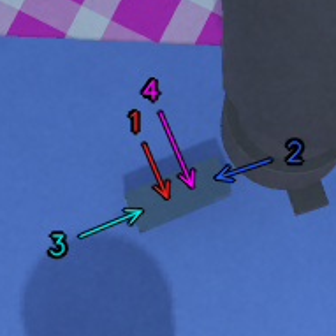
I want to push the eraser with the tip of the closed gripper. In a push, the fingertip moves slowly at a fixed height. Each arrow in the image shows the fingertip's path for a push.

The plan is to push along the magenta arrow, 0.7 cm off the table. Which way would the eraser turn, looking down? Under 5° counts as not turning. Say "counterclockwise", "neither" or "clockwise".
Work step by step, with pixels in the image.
The push goes from (160, 112) to (191, 186).
In the image, it goes mostly down.
The center of mass is at (177, 194).
The push's line passes right of the center of mass.
Pushing down, right of the center of mass, turns it clockwise.
Answer: clockwise
